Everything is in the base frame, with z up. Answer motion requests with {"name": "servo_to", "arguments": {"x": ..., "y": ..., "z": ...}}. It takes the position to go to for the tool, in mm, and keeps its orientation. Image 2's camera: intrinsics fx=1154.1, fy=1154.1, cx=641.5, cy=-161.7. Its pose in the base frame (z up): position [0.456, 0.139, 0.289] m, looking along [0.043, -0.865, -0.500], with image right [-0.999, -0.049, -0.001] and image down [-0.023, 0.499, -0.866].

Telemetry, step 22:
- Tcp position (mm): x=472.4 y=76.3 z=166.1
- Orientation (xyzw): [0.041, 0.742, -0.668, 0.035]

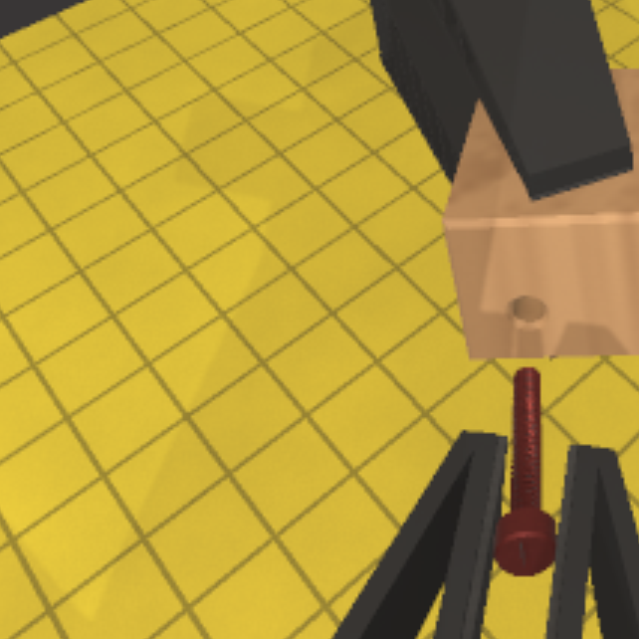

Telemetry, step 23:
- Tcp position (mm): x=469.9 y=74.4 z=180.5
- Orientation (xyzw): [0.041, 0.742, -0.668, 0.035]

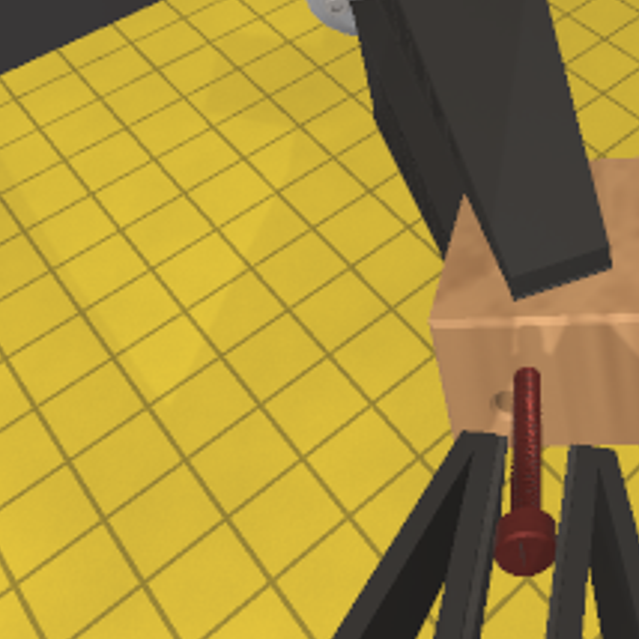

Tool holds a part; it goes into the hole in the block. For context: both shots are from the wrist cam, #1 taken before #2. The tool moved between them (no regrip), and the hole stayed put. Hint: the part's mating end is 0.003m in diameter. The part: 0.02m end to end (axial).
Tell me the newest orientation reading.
[0.041, 0.742, -0.668, 0.035]
